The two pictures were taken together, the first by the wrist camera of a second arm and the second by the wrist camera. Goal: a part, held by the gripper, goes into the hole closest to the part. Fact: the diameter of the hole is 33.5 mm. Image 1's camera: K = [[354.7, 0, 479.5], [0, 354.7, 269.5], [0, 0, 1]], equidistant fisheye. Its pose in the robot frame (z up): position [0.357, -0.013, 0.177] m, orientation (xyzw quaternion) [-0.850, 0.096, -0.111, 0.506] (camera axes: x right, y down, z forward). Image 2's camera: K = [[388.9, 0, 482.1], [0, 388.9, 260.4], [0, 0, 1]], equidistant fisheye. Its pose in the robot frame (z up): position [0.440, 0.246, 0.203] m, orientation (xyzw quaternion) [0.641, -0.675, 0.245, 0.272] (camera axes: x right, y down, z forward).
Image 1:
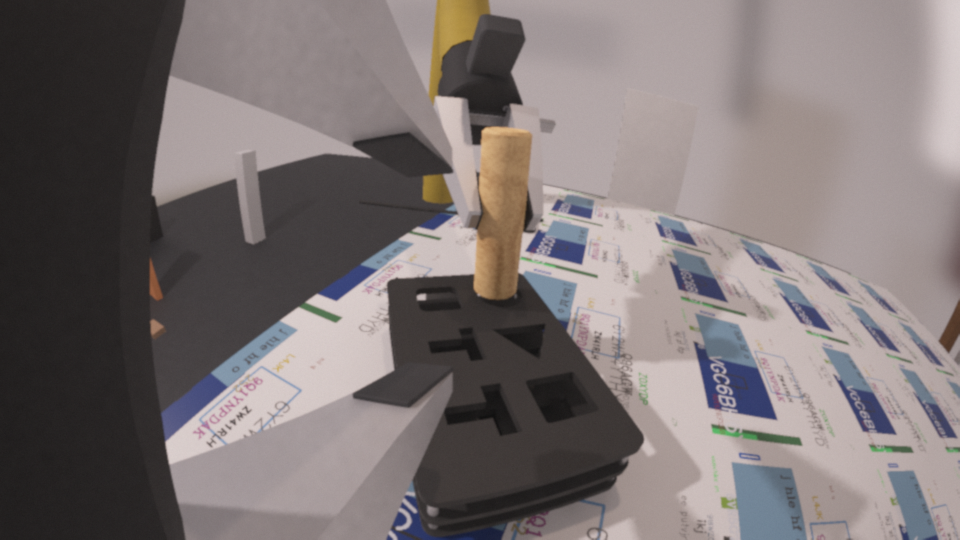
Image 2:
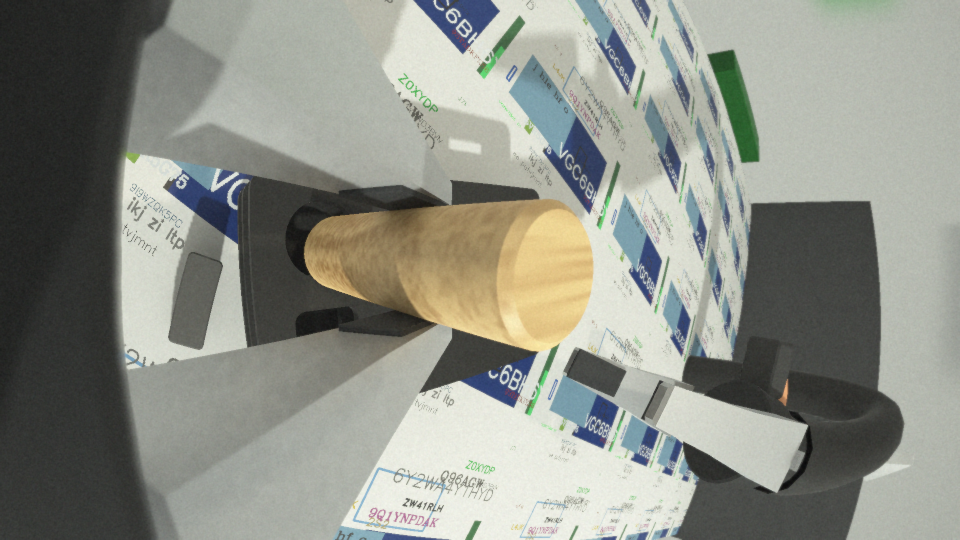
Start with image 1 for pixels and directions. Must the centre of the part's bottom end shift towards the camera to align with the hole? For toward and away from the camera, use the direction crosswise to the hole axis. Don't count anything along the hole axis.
No
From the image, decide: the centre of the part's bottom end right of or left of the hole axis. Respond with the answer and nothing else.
Left
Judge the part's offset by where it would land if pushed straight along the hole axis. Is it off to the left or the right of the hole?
left
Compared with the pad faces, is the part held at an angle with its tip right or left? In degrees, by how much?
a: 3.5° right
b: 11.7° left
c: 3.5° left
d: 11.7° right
a
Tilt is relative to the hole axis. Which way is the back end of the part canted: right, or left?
It's canted left.
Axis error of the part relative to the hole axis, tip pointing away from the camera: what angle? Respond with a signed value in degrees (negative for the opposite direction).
1.0
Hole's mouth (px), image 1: (499, 294)
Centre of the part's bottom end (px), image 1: (494, 290)
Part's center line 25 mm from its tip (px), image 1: (497, 258)
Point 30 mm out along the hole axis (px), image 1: (505, 256)
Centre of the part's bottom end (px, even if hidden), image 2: (336, 252)
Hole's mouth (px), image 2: (322, 239)
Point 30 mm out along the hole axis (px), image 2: (350, 236)
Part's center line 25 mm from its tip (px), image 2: (361, 255)
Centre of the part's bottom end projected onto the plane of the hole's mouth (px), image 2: (331, 252)
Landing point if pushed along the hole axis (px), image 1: (494, 297)
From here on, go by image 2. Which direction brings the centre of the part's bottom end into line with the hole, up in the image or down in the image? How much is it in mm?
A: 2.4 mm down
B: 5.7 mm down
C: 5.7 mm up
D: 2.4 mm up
C
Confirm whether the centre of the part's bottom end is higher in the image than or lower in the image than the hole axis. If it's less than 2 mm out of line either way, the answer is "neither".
Lower
